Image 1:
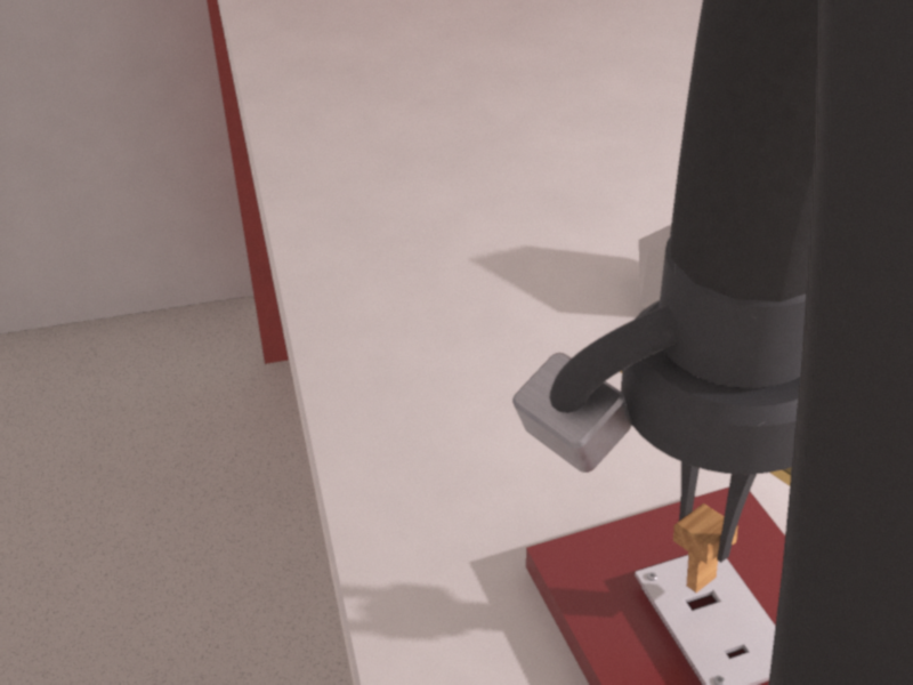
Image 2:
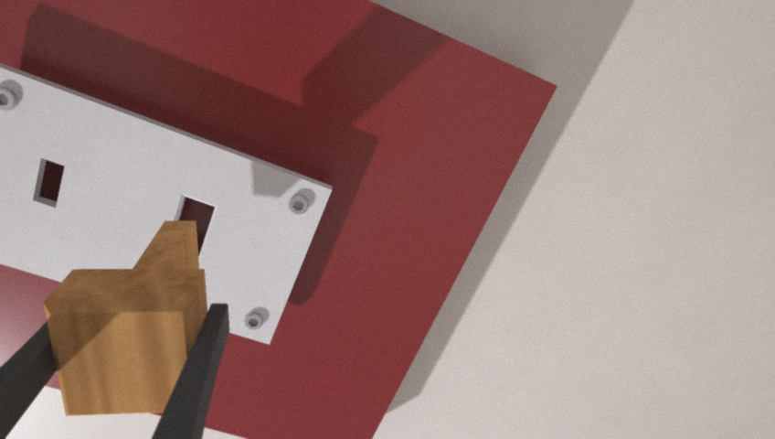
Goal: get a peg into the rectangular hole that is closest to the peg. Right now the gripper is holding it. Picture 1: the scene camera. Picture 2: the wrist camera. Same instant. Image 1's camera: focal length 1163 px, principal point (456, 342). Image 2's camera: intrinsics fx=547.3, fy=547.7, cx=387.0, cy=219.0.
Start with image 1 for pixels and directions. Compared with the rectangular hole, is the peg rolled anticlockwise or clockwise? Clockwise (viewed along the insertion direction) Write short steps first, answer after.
Across its tip, its midline runs from (696, 578) to (706, 585)
Matched to the rectangular hole, that would run from (697, 577) to (704, 586)
So it's rolled about 19° anticlockwise
=> Anticlockwise

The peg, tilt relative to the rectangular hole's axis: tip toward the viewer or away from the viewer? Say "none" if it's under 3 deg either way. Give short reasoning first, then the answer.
If it were straight, the peg would be seen about 41° from end-on
It's seen about 42° from end-on
Its back end leans 42 - 41 = 1° away from the viewer, so its tip points toward the viewer
=> none

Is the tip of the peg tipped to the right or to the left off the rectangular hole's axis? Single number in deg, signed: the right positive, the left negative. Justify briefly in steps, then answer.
Tip at (701, 581)
30 mm back along its center line: (705, 533)
If it were straight, that would be at (709, 535)
The difference has a component of 4.2 px to the left
At about 2.44 px/mm, that's 4.2 / 2.44 = 1.7 mm
Its back end leans asin(1.7 / 30) = 3° that way, so its tip points to the right
=> 3

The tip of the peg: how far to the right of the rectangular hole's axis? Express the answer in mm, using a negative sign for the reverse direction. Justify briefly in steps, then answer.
Tip at (701, 581), rectangular hole at (702, 600)
Gap along the axis ≈ 11.5 mm
Pushed straight in, it lands at (698, 598)
Its miss has a component of 4.0 px to the left
Scale that way ≈ 2.32 px/mm
Offset = 4.0 / 2.32 = 1.7 mm
=> -1.7
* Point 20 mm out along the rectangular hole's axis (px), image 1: (707, 570)
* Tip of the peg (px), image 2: (183, 252)
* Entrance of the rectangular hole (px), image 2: (190, 230)
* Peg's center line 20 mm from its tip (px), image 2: (155, 304)
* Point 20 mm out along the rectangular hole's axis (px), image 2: (161, 275)
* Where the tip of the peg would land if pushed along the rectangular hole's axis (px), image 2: (197, 228)
